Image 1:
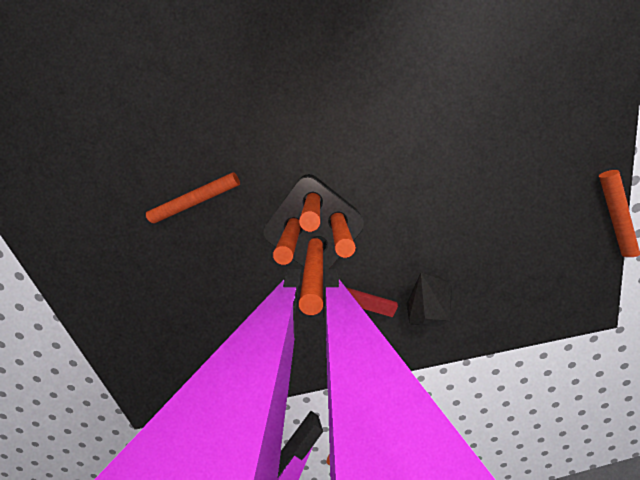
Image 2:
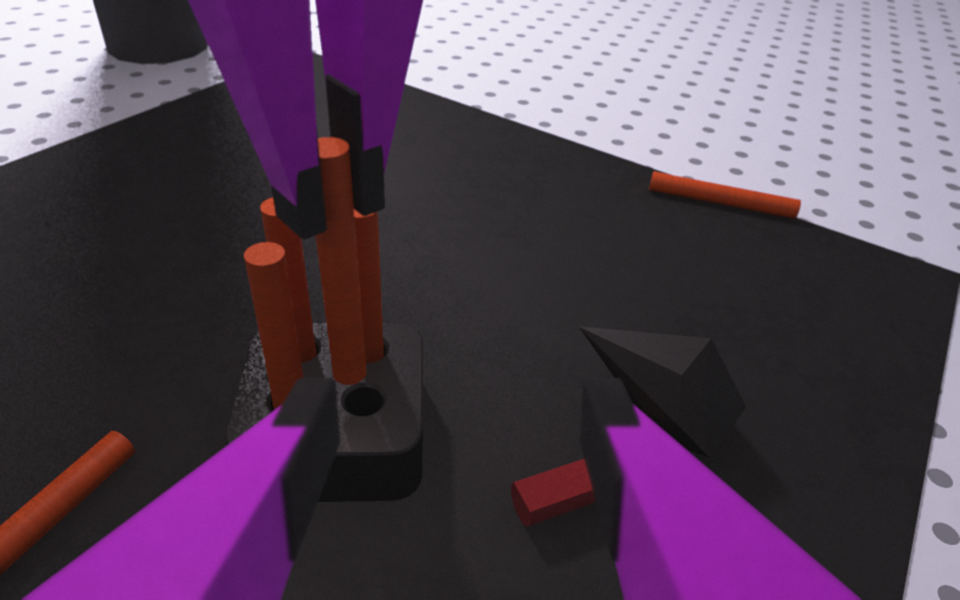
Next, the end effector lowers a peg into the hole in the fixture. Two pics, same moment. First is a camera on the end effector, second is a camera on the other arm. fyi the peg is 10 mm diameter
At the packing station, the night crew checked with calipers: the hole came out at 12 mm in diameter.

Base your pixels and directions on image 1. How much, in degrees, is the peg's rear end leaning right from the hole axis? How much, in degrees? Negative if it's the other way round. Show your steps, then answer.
Tip at (315, 245)
50 mm back along its center line: (313, 277)
If it were straight, that would be at (313, 278)
The difference has a component of 0.8 px left
At about 1.99 px/mm, that's 0.8 / 1.99 = 0.4 mm
Its rear end leans asin(0.4 / 50) = 0° that way
Final answer: 0

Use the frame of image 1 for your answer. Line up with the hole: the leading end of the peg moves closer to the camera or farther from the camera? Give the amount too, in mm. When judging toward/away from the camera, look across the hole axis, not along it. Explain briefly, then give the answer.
Image 1: tip at (315, 245), hole at (318, 245)
Image 2: tip at (349, 372), hole at (363, 399)
Let g be the gap along the axis, d the offset away from image 1's camera, and s the offset to the right in image 1
s ≈ -2.2 mm
In image 1 it looks 0.1 mm out along the axis: 0.33 g + 0.94 d + 0.02 s = 0.1
In image 2 it looks 8.2 mm out along the axis: 0.67 g - 0.65 d + 0.36 s = 8.2
Solving: g = 10.1 mm, d = -3.4 mm
Final answer: 3.4 mm farther
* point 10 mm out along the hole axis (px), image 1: (318, 249)
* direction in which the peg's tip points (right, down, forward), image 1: [0.01, -0.31, 0.95]
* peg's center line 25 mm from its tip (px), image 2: (343, 310)
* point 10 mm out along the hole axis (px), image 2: (362, 376)
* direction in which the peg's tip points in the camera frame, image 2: [-0.05, 0.76, 0.64]
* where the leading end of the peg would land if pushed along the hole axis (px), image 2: (351, 395)
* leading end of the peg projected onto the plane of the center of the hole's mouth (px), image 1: (315, 240)

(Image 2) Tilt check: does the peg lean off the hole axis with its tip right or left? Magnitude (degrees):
1° right

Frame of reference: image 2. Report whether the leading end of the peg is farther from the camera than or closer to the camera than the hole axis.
farther

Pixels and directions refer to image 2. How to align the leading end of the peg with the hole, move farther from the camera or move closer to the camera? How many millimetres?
2.0 mm closer
